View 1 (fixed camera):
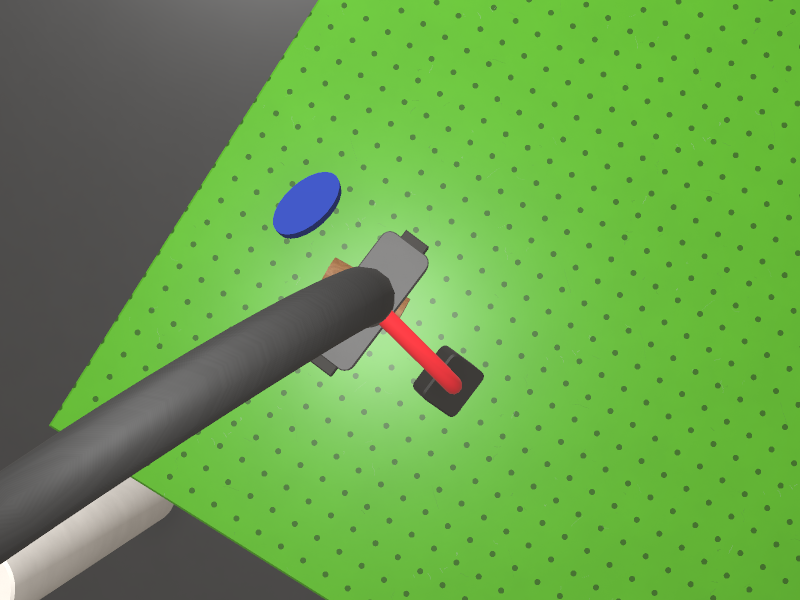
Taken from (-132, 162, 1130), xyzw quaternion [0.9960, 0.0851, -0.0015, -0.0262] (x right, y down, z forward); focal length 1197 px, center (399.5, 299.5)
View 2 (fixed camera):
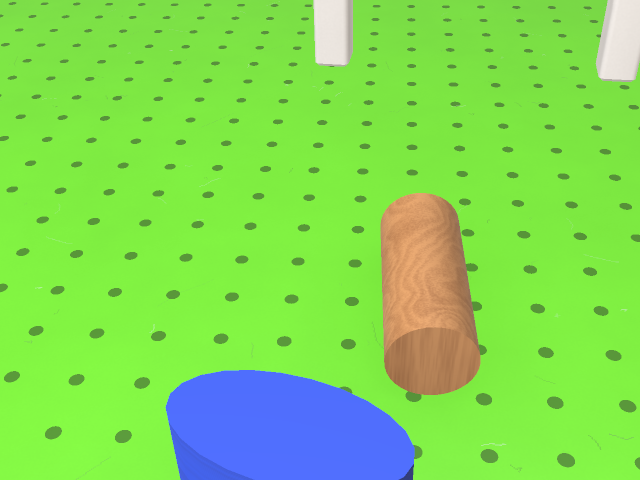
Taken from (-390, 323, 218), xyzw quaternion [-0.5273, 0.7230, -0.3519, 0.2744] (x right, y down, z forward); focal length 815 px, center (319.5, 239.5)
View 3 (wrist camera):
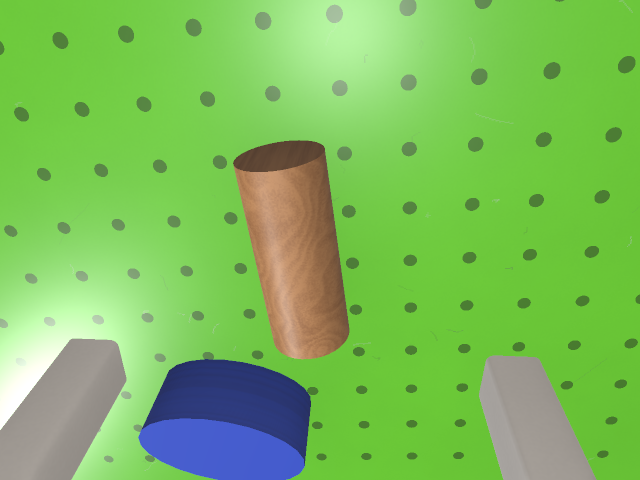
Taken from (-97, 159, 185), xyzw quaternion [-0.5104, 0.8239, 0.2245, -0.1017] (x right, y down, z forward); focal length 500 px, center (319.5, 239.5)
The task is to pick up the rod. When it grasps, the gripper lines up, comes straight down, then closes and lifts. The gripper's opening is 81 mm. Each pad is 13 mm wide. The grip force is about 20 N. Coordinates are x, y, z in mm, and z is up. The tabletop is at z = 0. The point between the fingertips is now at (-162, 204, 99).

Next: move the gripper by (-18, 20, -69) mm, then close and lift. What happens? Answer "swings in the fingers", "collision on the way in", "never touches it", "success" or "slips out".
slips out
